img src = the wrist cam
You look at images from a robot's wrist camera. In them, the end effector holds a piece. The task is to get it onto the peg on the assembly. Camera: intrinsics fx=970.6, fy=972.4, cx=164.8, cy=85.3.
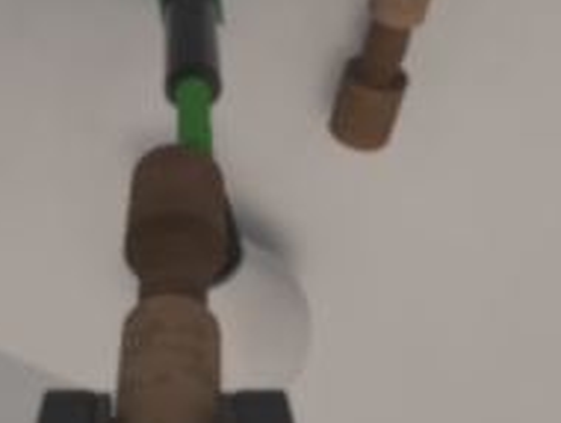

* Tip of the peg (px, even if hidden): [195, 159]
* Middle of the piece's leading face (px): [177, 181]
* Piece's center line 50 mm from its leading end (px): [169, 372]
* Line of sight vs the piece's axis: 35 deg
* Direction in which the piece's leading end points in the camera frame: [0.03, -0.49, 0.87]
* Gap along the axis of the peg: 8.8 mm
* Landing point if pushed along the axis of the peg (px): [177, 157]
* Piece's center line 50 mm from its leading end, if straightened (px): [178, 373]

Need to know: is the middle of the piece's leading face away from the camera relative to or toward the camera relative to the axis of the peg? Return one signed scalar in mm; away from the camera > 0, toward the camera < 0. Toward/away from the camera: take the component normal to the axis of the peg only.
-0.6

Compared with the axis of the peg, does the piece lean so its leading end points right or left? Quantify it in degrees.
Right, 1 deg

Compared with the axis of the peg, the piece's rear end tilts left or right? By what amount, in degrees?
Left, 1 deg

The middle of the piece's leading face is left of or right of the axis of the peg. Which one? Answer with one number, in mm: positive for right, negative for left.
-3.6

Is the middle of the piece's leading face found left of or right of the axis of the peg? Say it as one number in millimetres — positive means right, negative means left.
-3.6
